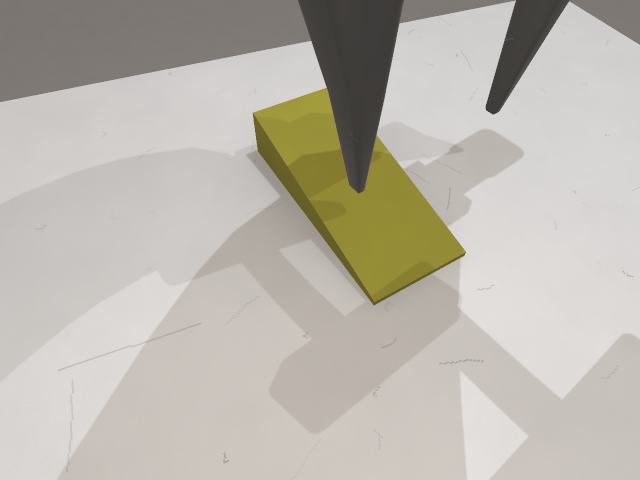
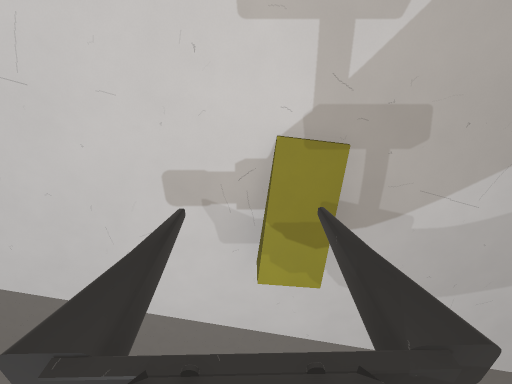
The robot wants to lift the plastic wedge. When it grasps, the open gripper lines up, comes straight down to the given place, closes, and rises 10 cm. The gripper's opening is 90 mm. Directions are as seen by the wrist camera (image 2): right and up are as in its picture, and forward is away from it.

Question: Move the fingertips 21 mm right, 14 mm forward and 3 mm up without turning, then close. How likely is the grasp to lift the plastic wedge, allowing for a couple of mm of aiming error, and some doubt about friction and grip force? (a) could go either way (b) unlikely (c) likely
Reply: a

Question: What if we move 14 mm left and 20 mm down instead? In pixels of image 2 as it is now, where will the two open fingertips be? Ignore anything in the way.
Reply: (164, 241) and (296, 239)

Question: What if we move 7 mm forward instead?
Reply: (188, 211) and (315, 209)
